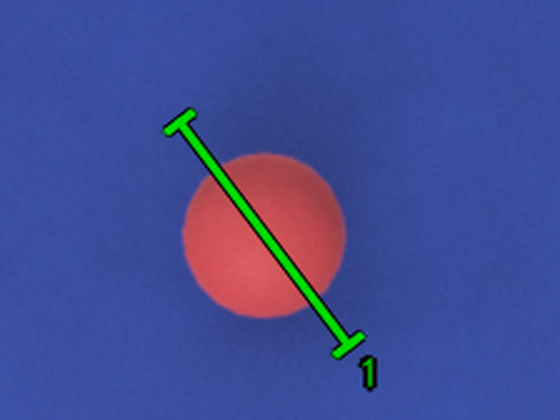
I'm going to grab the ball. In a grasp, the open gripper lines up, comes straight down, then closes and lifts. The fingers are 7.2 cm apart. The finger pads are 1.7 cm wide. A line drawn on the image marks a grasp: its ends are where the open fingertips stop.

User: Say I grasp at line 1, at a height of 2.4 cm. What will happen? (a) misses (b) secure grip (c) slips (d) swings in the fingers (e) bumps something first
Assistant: b
